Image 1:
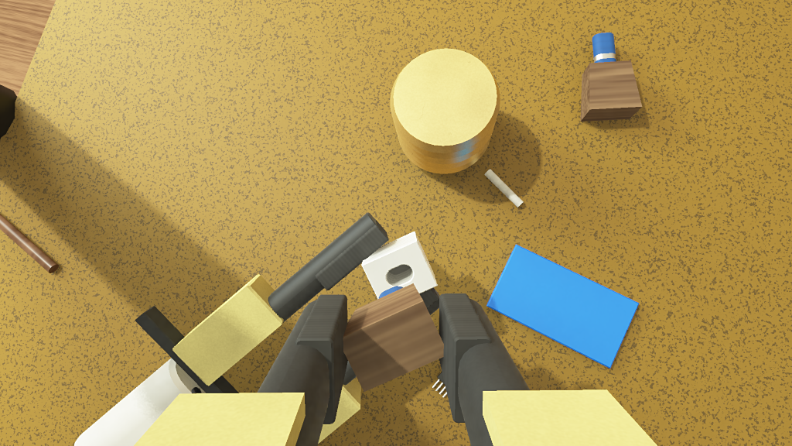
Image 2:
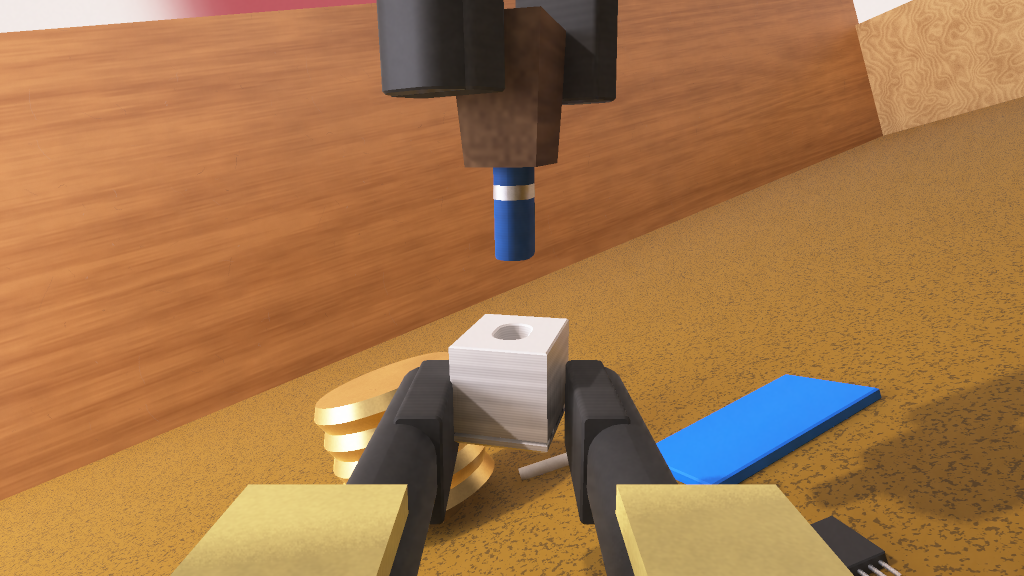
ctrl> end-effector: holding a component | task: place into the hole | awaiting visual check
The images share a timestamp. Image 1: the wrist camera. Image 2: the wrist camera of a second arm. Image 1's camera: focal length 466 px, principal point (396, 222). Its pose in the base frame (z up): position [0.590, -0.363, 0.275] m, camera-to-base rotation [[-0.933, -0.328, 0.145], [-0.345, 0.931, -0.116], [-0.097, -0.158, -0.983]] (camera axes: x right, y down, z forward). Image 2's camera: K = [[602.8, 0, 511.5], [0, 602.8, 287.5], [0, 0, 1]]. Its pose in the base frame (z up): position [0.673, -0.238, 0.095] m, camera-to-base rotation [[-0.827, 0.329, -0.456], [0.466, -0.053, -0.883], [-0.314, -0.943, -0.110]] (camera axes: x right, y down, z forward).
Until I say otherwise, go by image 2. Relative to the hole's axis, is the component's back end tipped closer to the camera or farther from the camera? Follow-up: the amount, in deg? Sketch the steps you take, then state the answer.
If it were straight, the component would be seen about 79° from end-on
It's seen about 79° from end-on
Its back end leans 79 - 79 = 0°
Answer: 0°

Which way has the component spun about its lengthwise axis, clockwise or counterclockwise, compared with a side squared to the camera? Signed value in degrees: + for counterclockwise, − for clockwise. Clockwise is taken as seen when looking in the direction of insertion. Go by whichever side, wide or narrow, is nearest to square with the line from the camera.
-15

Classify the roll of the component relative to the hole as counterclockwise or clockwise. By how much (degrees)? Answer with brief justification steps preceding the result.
Across its tip, its midline runs from (499, 255) to (531, 256)
Matched to the hole, that would run from (499, 255) to (531, 256)
So it's rolled about 0°
Answer: 0°

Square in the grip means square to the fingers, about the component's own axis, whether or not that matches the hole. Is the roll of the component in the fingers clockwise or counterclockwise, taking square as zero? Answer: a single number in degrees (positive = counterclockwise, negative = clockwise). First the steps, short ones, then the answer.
Across its tip, its midline runs from (499, 255) to (531, 256)
Square in the fingers, that would run from (502, 254) to (528, 258)
So it's rolled about 25° counterclockwise
Answer: 25

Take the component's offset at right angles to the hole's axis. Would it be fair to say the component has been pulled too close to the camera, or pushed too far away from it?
pulled

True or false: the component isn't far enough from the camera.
True
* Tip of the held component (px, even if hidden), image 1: (393, 297)
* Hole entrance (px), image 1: (399, 275)
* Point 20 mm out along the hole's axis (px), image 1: (400, 288)
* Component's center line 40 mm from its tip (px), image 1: (393, 335)
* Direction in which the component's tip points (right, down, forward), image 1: [-0.01, -0.15, 0.99]
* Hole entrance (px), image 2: (512, 331)
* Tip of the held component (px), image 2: (515, 256)
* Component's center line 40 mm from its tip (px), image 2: (512, 67)
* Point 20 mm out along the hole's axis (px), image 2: (511, 248)
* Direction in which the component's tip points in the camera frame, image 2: [0.02, 0.97, 0.23]
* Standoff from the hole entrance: 19.1 mm
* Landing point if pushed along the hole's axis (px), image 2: (516, 337)
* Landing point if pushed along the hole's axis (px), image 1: (393, 283)

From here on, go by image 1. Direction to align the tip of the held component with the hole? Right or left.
Right

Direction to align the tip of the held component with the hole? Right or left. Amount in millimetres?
Right, 2.9 mm
